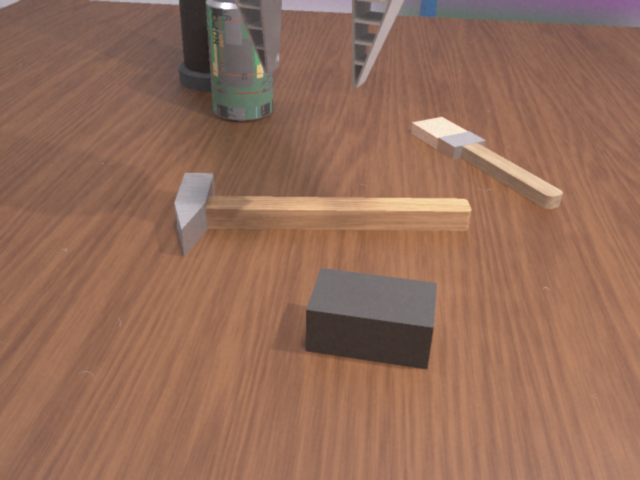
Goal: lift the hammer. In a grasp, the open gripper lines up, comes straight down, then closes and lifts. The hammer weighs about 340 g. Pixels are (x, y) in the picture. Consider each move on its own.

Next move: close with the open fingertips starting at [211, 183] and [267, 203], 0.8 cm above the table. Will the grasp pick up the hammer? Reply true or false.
false

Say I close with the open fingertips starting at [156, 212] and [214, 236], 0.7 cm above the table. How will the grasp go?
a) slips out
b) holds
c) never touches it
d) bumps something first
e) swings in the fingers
b

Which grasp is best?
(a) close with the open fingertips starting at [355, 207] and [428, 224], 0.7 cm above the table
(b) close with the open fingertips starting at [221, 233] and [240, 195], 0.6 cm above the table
(b)

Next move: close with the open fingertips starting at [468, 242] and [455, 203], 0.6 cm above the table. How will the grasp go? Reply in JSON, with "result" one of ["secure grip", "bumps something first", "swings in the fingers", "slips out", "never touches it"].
{"result": "swings in the fingers"}

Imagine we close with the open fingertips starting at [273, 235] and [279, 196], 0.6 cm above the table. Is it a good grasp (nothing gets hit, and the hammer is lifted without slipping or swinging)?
Yes
